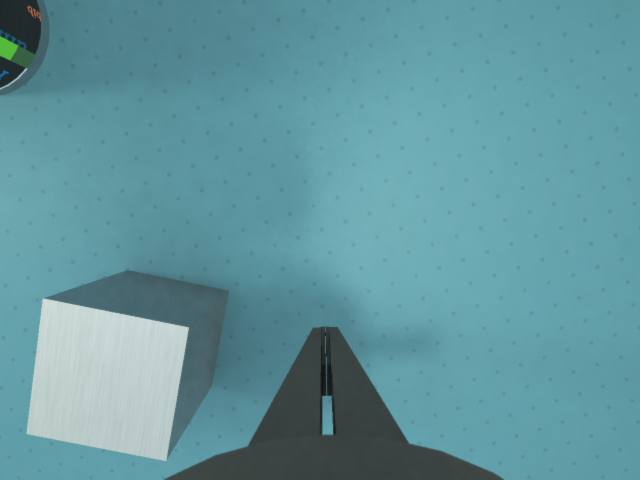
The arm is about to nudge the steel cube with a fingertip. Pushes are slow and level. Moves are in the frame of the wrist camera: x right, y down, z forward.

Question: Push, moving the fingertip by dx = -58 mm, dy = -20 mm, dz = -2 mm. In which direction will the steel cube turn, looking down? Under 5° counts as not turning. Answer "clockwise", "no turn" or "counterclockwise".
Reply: counterclockwise
